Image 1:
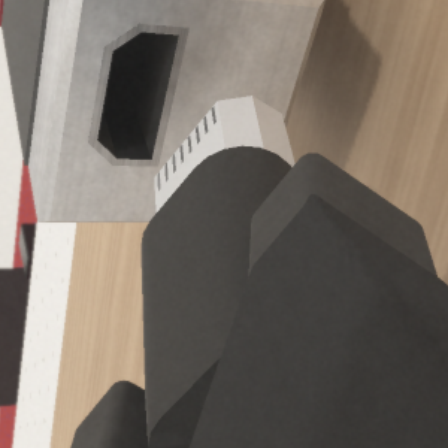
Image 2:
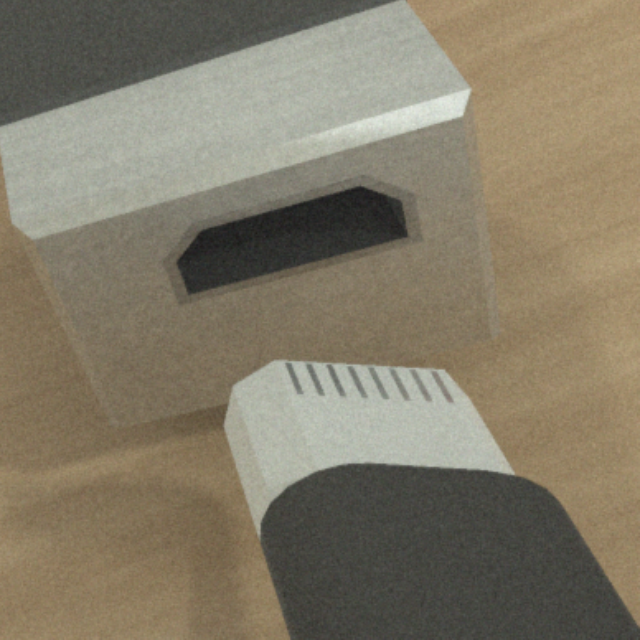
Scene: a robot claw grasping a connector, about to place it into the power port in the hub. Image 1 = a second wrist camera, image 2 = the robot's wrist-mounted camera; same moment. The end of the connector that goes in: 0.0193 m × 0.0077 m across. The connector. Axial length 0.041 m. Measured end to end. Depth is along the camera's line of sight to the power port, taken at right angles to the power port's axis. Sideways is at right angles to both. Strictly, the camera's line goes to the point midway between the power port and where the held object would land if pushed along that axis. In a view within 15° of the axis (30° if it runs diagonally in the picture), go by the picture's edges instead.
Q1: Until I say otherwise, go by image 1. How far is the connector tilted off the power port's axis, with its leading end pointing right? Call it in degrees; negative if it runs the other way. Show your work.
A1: Leading end at (210, 153)
20 mm back along its center line: (224, 257)
If it were straight, that would be at (255, 260)
The difference has a component of 28.0 px left
At about 9.23 px/mm, that's 28.0 / 9.23 = 3.0 mm
Its back end leans asin(3.0 / 20) = 9° that way, so its leading end points right
=> 9

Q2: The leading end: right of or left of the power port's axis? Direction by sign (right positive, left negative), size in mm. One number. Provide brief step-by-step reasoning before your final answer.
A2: Leading end at (210, 153), power port at (135, 98)
Gap along the axis ≈ 11.7 mm
Pushed straight in, it lands at (188, 102)
Its miss has a component of 48.8 px right
Scale that way ≈ 7.54 px/mm
Offset = 48.8 / 7.54 = 6.5 mm
=> 6.5

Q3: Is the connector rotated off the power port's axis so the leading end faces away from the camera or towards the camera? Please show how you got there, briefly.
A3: If it were straight, the connector would be seen about 39° from end-on
It's seen about 35° from end-on
Its back end leans 39 - 35 = 4° towards the camera, so its leading end points away from the camera
=> Away

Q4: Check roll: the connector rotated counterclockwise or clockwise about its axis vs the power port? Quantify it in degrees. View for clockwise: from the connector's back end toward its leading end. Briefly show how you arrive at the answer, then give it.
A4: Across its leading end, its midline runs from (184, 139) to (234, 166)
Matched to the power port, that would run from (179, 148) to (240, 157)
So it's rolled about 24° clockwise
=> Clockwise, 24°

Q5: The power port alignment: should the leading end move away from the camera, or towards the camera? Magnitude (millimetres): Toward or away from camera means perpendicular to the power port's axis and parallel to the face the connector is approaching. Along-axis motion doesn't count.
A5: Towards, 3.6 mm
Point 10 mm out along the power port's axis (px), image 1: (150, 142)
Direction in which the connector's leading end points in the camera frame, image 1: [-0.13, -0.59, 0.80]
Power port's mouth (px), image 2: (287, 237)
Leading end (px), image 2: (347, 397)
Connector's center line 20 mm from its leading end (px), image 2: (450, 617)
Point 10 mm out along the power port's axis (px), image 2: (327, 327)
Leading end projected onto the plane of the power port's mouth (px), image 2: (300, 289)
